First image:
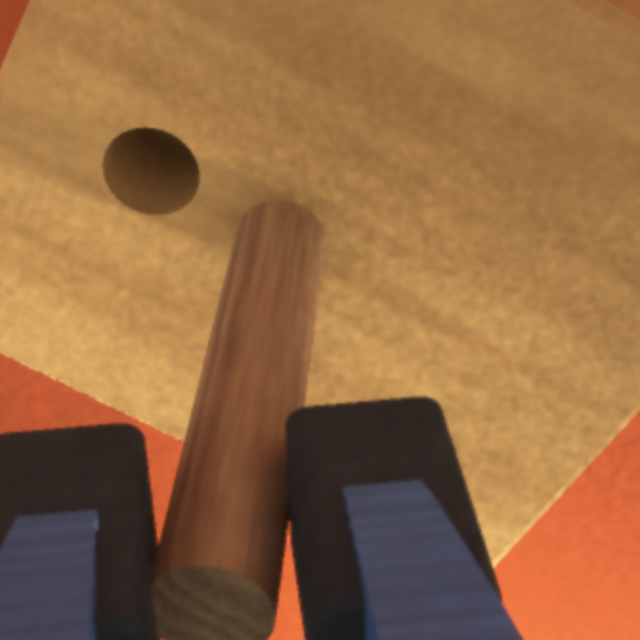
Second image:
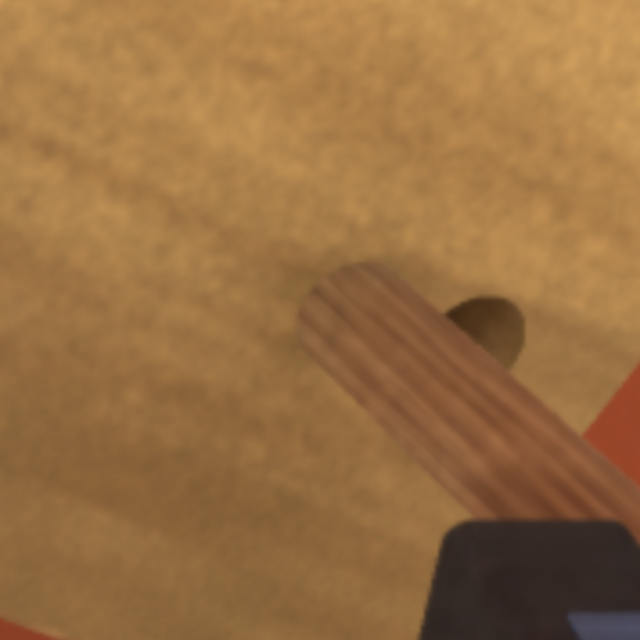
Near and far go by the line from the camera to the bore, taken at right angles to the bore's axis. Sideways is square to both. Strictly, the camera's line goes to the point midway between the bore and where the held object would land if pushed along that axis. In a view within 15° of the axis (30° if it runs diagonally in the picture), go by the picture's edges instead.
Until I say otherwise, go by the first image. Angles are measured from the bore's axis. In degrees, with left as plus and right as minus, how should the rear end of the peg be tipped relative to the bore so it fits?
+2°
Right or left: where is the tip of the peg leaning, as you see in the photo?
left
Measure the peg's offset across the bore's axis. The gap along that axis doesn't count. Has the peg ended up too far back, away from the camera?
Yes
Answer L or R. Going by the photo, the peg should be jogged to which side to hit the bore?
L
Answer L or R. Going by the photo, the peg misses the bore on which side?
R
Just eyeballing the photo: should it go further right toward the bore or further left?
It should go further left.
